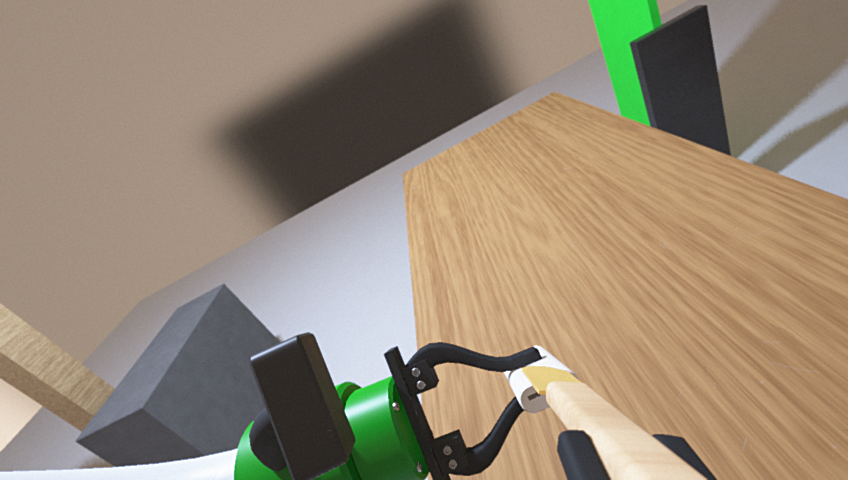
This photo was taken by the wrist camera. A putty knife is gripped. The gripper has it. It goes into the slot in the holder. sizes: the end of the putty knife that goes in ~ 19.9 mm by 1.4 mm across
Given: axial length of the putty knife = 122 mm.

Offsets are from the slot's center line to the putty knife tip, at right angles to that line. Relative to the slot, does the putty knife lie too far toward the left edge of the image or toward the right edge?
It lies too far toward the left edge.

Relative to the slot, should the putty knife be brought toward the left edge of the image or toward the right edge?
It should be brought toward the right edge.

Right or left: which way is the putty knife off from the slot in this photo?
It's off to the left.

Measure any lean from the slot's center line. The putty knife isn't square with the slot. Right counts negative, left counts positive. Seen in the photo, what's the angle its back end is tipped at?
-1.7°

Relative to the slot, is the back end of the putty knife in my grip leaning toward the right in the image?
Yes

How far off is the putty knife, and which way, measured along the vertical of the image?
14.0 mm toward the top

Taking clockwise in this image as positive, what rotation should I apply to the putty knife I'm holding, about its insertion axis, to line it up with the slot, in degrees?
-26.4°
